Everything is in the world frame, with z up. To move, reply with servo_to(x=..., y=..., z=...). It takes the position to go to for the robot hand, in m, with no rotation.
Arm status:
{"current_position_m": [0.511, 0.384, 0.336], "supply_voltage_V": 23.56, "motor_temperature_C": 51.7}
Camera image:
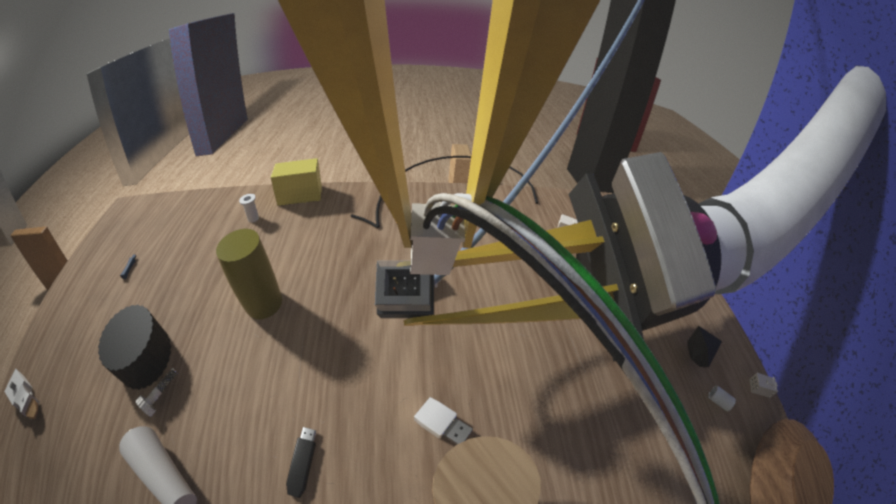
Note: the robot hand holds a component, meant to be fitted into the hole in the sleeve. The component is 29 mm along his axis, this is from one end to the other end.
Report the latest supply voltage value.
23.56 V
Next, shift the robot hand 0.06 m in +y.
servo_to(x=0.511, y=0.444, z=0.336)
